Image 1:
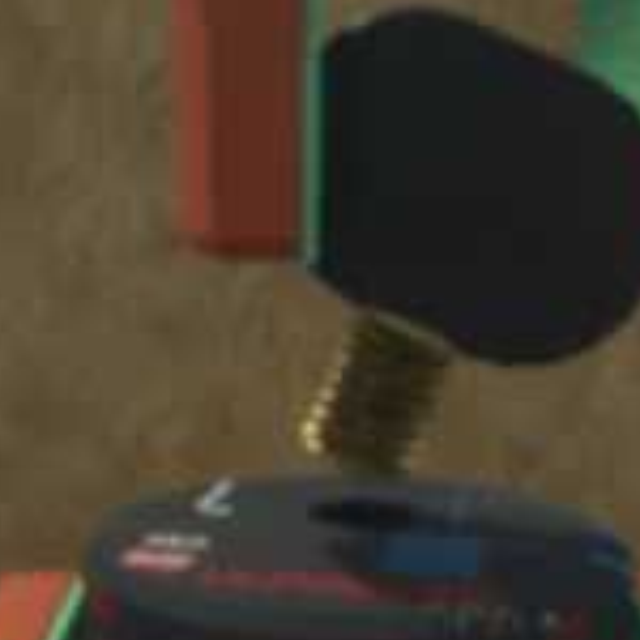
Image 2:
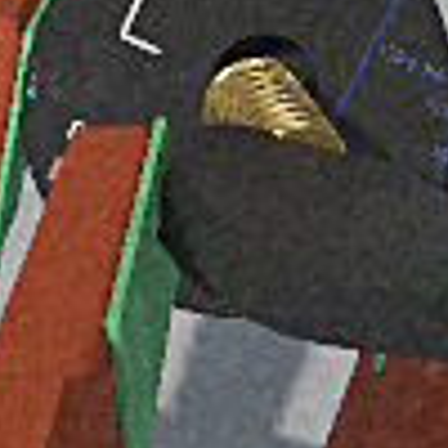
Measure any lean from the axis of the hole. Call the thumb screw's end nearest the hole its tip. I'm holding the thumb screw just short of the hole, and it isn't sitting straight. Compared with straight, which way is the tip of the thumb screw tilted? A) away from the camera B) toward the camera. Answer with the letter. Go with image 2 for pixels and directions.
B
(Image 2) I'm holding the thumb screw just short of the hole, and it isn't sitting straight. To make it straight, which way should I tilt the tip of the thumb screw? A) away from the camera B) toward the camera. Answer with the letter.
A
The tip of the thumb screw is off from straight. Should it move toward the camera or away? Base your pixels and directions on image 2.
away
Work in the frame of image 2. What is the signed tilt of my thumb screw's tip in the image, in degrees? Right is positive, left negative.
-21°
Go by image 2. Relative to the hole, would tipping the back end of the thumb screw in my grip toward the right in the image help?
No
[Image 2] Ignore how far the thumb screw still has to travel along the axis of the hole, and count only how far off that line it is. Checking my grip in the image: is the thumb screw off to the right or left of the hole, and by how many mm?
Left, 1.4 mm
